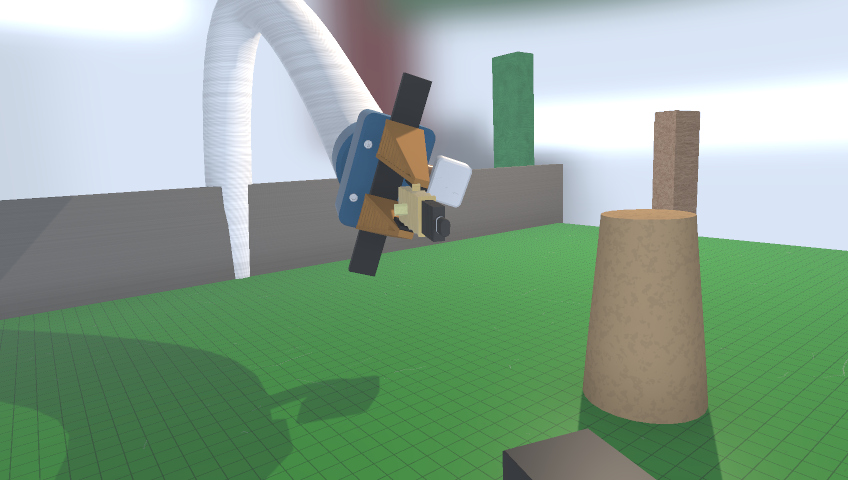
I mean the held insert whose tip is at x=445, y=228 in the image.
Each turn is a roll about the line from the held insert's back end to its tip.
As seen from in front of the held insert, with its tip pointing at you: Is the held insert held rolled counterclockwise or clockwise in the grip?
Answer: counterclockwise
